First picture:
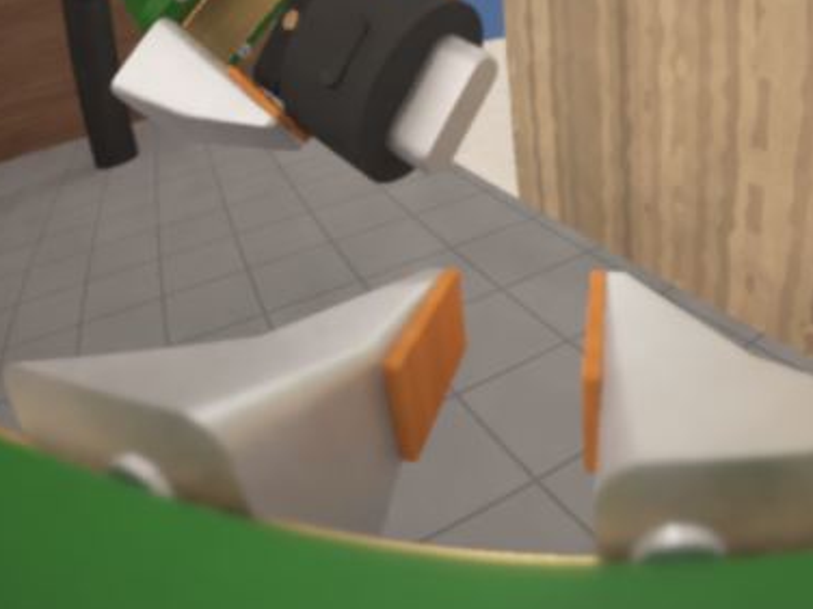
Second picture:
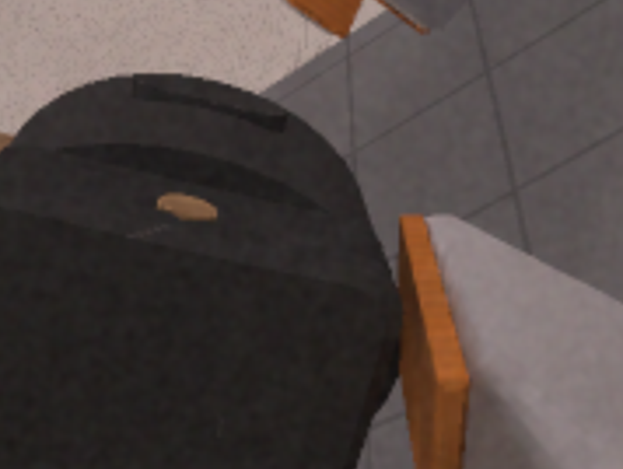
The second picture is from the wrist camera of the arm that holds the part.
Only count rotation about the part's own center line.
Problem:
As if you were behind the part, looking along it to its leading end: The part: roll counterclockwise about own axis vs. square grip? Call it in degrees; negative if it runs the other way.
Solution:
-13.9
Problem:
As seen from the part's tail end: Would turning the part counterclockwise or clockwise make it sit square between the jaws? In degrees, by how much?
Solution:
13.9 degrees counterclockwise
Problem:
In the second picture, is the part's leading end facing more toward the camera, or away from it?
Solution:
away
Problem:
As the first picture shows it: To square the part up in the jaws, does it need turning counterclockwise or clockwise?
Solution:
clockwise
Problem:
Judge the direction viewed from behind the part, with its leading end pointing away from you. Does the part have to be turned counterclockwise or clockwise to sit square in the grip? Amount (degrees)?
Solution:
13.9 degrees counterclockwise
